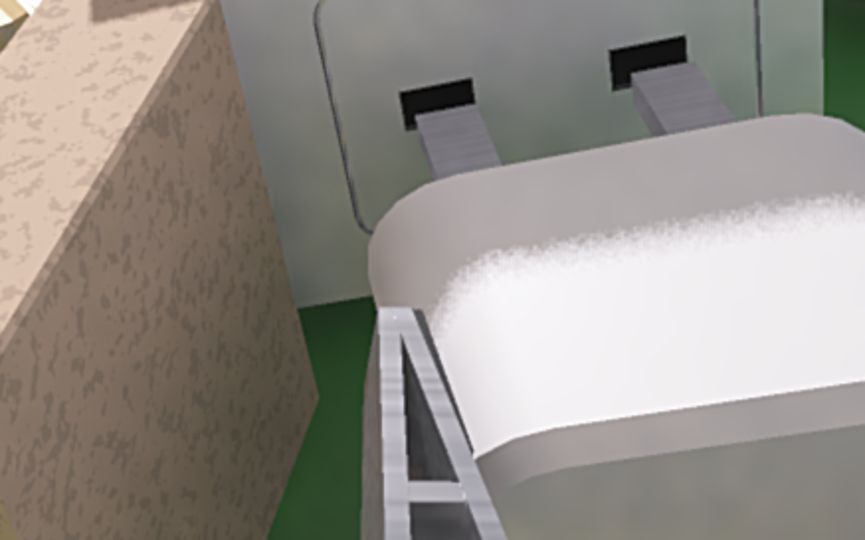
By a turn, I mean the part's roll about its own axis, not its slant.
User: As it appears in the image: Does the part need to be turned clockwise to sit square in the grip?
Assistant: yes
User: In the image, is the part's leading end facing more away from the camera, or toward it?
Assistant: away
